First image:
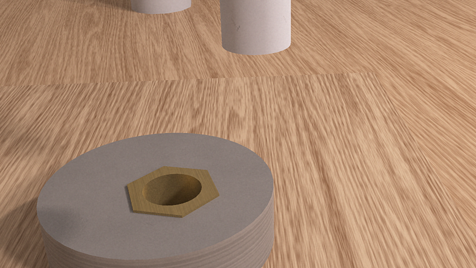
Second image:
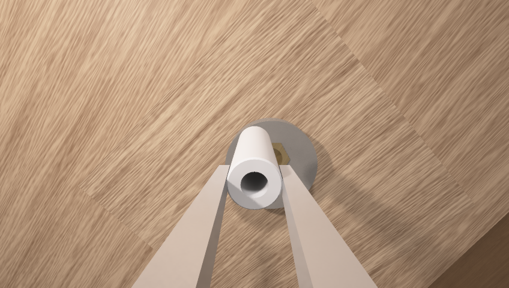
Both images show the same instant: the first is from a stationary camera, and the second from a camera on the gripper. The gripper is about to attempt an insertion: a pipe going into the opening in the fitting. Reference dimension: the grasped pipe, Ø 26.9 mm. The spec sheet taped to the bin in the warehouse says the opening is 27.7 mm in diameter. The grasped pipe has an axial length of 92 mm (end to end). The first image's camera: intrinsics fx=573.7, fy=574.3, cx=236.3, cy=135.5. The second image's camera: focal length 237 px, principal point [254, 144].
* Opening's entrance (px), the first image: [172, 188]
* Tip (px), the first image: [256, 43]
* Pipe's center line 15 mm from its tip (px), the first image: [255, 5]
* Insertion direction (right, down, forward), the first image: [0.04, 0.89, 0.45]
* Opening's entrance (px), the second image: [270, 159]
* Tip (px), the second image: [254, 141]
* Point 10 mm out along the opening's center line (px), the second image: [271, 161]
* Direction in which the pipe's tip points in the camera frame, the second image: [0.00, -0.23, 0.97]
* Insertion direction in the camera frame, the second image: [0.00, -0.23, 0.97]
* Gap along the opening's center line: 72.5 mm
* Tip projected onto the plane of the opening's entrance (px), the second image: [254, 127]
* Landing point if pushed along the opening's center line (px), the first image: [259, 199]

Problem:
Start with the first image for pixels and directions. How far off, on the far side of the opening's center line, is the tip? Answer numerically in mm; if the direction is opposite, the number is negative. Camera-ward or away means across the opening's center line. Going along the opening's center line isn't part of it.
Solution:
-14.5

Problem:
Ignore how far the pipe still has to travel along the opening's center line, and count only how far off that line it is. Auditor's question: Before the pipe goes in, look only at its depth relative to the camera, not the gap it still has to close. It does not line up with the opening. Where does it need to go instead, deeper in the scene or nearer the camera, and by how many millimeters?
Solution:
Deeper in the scene, 14.5 mm
